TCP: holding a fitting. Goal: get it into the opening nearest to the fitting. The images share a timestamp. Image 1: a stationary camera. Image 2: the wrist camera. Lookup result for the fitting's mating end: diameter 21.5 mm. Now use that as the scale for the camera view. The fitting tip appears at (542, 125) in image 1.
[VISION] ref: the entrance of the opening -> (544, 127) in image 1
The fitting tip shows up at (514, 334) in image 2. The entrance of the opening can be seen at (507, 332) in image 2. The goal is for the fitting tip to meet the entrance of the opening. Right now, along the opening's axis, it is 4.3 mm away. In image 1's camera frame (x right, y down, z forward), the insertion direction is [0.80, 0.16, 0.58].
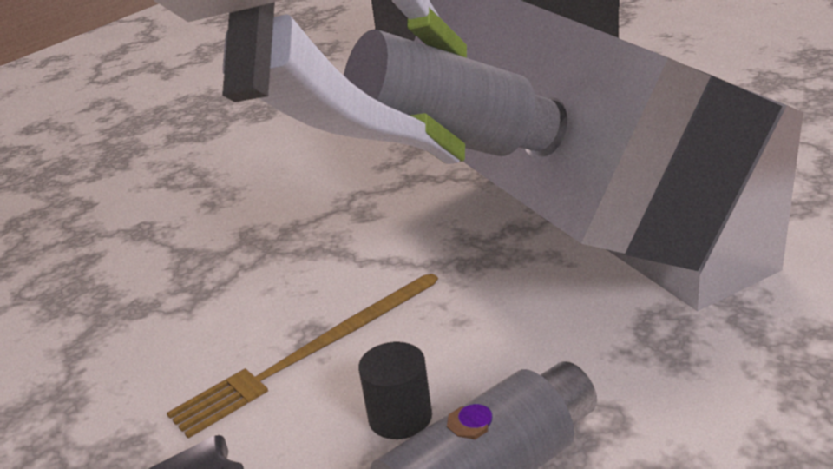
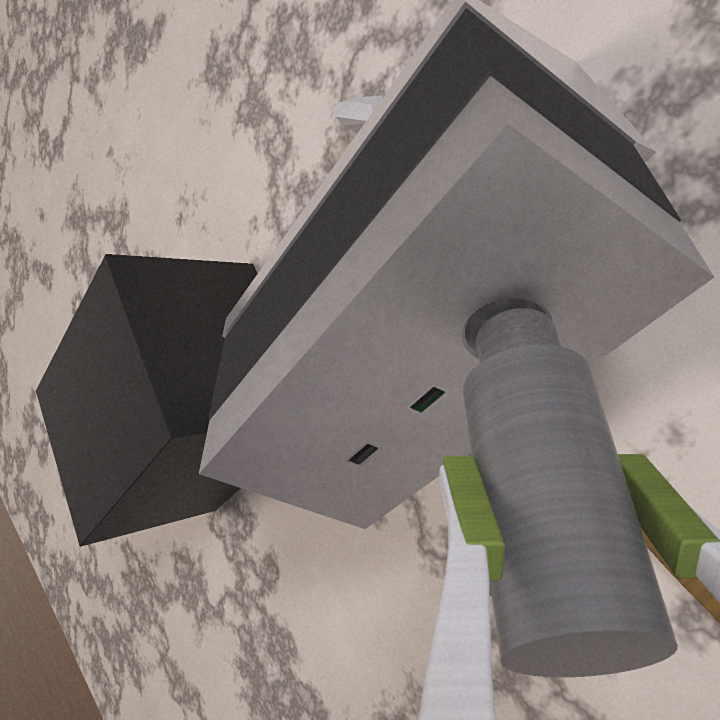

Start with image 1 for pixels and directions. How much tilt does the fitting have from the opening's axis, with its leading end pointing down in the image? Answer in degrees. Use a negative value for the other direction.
-2

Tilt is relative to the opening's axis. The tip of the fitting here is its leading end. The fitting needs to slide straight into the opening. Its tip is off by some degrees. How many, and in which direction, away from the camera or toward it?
3 degrees, toward the camera.

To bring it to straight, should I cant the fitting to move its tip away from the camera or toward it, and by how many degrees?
Tip away from the camera, 3°

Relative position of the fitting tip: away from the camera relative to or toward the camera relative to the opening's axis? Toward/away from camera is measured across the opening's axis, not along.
toward

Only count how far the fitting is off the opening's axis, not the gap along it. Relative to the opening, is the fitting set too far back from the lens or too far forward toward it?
Too far forward toward the lens, 3.3 mm.
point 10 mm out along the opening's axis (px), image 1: (526, 122)
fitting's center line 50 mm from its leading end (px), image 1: (440, 96)
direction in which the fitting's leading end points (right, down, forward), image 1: [0.84, 0.15, 0.53]
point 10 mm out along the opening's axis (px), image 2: (513, 357)
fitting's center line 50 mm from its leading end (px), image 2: (551, 499)
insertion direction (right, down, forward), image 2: [-0.01, -0.72, 0.69]
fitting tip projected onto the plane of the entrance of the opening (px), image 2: (512, 323)
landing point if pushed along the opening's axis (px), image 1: (550, 127)

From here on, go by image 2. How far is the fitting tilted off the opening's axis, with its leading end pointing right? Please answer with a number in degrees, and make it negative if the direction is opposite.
1

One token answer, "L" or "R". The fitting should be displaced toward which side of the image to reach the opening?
L

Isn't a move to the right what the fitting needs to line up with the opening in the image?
No

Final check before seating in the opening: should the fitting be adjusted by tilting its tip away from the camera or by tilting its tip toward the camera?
It should be adjusted by tilting its tip 4° away from the camera.
